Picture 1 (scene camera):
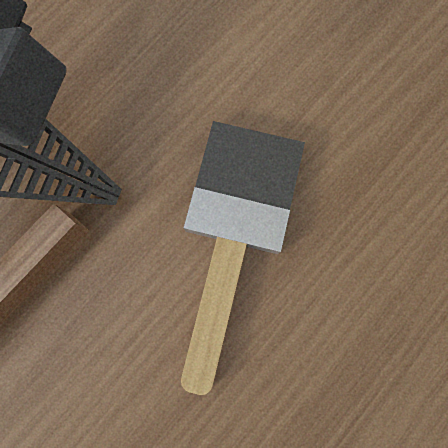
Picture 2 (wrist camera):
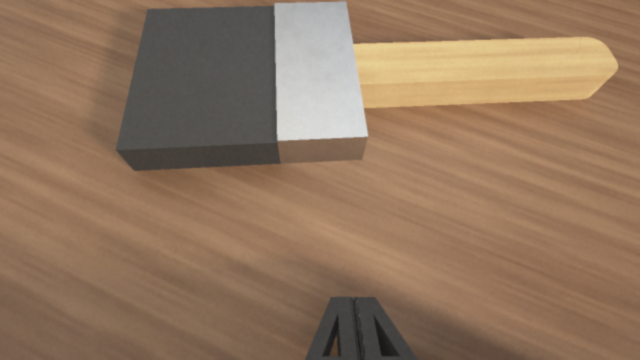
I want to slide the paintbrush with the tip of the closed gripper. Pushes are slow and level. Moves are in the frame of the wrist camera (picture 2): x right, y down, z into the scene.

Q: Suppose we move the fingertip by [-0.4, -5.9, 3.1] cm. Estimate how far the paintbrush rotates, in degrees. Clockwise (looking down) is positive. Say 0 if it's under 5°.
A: 0

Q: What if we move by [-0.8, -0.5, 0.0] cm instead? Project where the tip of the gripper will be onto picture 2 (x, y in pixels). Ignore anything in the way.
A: [319, 287]
